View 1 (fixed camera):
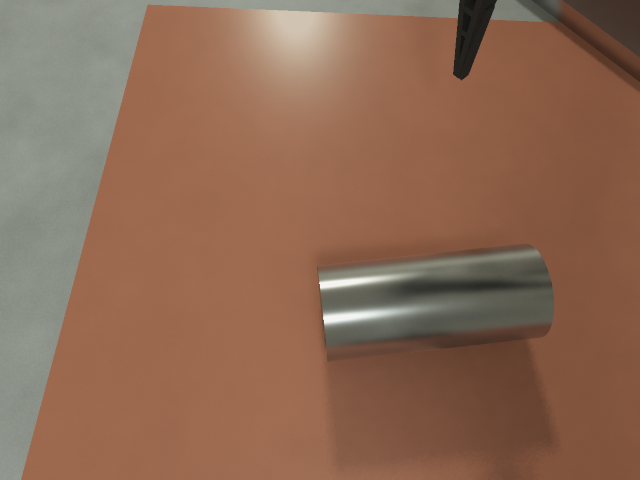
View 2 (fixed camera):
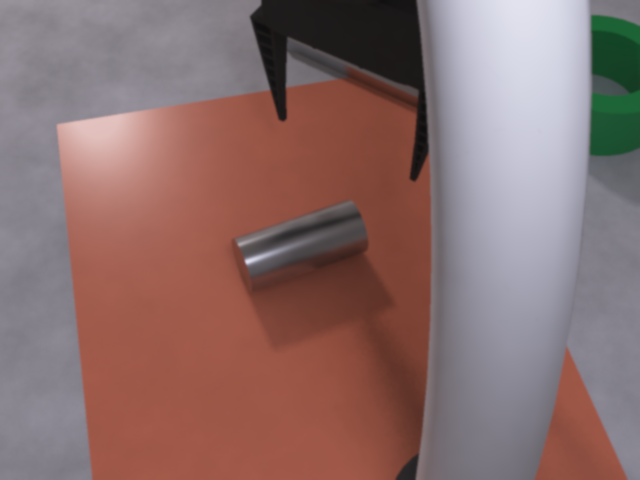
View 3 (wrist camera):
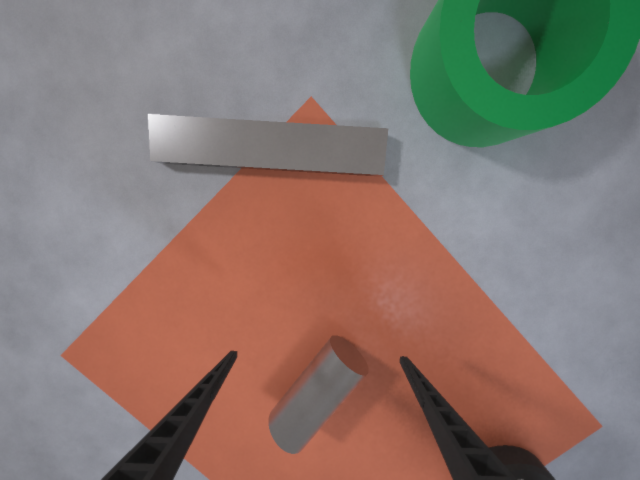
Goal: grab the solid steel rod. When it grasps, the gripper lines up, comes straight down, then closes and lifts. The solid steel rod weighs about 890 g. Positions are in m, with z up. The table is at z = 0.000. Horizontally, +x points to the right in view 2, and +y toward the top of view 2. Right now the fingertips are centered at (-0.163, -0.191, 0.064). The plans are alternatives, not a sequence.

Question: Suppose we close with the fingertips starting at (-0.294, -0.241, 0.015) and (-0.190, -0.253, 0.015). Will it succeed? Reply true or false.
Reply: false

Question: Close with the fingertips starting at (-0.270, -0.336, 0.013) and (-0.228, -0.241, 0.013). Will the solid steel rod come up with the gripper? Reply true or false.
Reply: false
